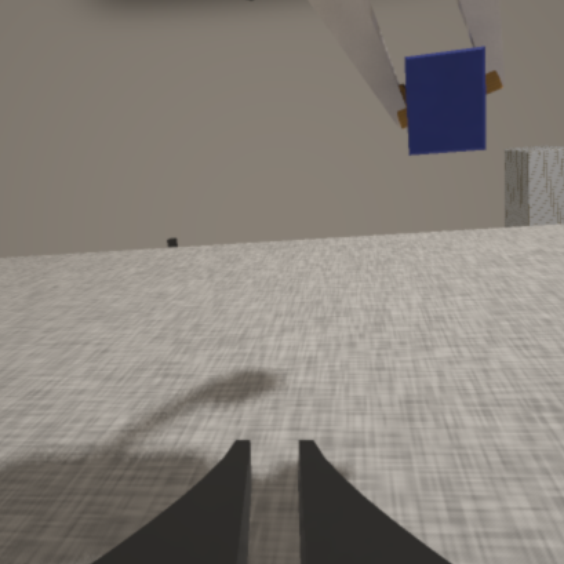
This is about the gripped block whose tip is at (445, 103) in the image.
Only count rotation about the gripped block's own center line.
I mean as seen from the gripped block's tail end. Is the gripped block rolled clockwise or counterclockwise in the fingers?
counterclockwise

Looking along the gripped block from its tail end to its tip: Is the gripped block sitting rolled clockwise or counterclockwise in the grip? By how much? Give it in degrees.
17.4° counterclockwise

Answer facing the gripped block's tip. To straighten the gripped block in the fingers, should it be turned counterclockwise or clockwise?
counterclockwise

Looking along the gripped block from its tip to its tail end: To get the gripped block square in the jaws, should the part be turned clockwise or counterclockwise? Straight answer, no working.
counterclockwise
